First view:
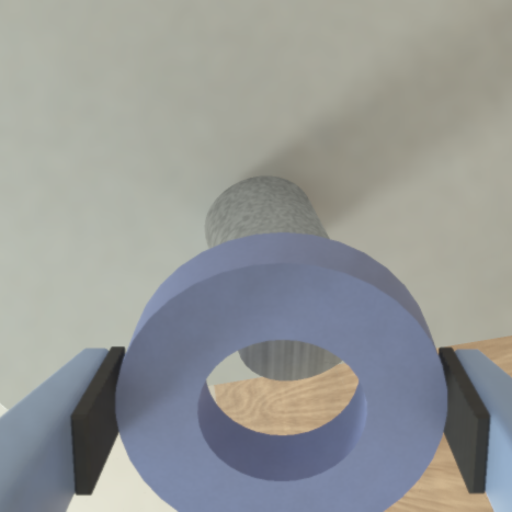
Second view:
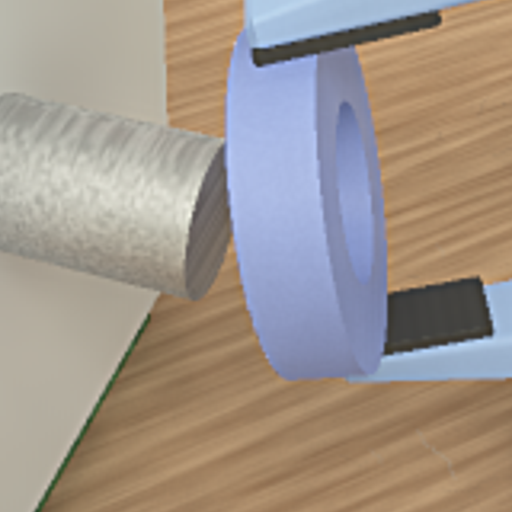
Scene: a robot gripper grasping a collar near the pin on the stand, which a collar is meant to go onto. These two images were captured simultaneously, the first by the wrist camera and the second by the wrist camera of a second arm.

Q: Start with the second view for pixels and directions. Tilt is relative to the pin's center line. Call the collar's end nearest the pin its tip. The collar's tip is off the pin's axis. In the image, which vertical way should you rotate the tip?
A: Up
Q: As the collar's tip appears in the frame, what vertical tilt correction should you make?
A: Tip tilted up
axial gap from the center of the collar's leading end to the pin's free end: 9.6 mm
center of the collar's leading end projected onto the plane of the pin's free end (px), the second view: [214, 188]
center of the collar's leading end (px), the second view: [274, 201]
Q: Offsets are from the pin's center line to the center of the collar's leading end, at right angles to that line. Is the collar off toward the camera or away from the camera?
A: toward the camera
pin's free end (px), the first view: [303, 331]
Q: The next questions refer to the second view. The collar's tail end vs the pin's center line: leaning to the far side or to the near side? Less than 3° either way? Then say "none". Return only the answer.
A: none
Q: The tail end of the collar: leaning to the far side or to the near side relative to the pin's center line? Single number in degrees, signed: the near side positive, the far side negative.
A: 1
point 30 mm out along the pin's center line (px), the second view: [403, 266]
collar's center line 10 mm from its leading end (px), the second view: [340, 194]
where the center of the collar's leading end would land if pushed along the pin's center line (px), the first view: [270, 335]
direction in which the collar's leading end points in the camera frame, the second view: [-0.95, 0.10, 0.31]
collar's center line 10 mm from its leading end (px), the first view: [282, 405]
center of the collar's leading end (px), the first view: [282, 371]
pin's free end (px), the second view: [214, 221]
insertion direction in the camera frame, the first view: [-0.27, -0.53, 0.80]
